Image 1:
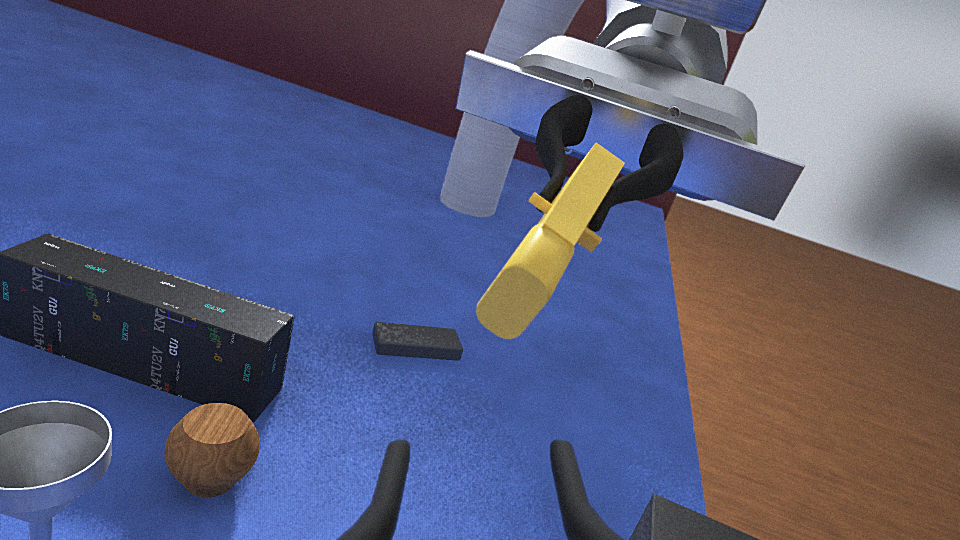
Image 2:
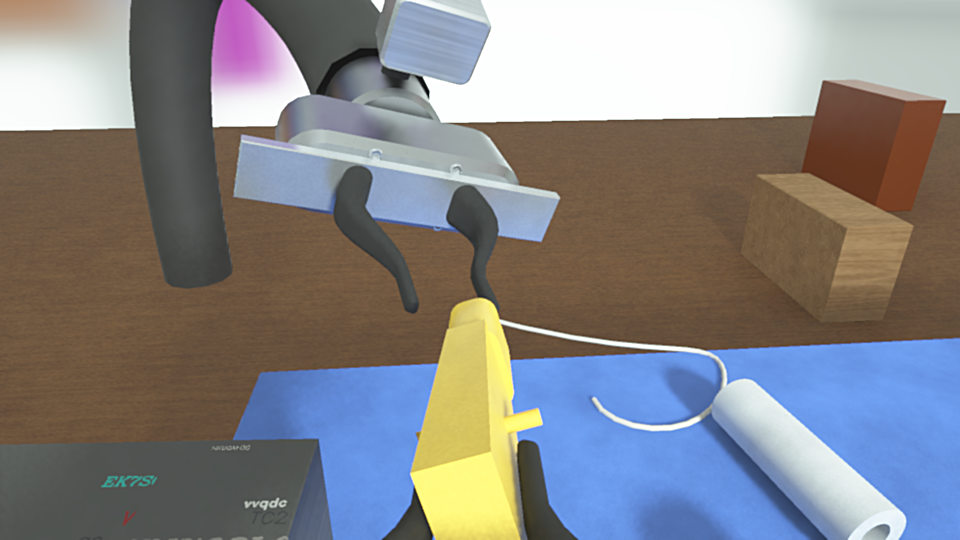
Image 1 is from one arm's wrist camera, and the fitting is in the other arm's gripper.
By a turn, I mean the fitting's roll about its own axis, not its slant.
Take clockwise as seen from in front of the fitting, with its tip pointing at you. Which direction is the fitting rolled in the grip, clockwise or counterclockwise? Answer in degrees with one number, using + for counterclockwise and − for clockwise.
-16.8
